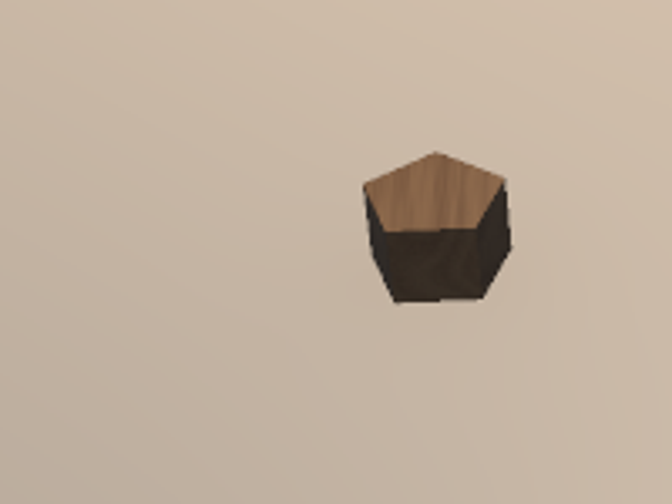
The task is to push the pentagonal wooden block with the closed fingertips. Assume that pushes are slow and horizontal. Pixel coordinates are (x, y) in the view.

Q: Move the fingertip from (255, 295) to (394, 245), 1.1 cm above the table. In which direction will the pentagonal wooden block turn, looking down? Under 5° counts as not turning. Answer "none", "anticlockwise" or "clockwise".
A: none
